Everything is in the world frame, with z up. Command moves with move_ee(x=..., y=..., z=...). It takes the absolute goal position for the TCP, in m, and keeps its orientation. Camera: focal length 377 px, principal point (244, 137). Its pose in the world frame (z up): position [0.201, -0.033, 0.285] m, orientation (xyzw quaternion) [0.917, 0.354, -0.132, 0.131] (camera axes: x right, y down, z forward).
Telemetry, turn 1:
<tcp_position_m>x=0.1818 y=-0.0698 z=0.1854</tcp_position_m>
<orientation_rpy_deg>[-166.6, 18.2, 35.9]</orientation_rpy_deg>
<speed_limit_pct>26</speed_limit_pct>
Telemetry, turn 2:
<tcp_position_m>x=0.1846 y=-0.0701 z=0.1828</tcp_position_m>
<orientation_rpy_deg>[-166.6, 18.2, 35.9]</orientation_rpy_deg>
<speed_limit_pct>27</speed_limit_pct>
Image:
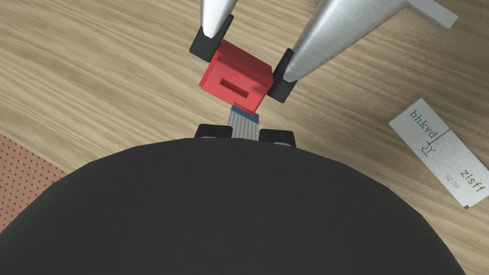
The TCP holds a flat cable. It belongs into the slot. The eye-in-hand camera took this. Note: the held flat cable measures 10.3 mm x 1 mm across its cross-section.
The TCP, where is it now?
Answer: x=0.1846 y=-0.0701 z=0.1828
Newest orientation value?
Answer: [-166.6, 18.2, 35.9]
